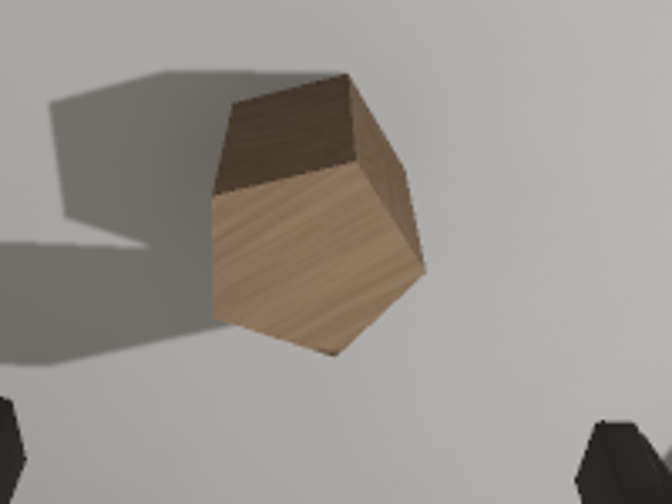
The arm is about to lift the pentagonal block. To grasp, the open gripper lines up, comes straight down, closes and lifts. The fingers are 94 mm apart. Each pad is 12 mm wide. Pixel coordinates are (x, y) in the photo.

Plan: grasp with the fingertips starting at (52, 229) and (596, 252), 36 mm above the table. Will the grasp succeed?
Yes
